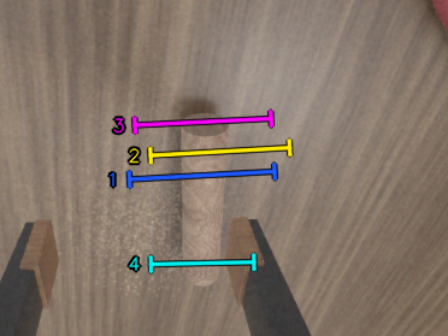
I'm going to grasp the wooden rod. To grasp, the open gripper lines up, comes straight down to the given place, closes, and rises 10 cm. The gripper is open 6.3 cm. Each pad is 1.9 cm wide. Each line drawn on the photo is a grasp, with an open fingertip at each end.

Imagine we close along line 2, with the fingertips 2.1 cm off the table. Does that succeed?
No
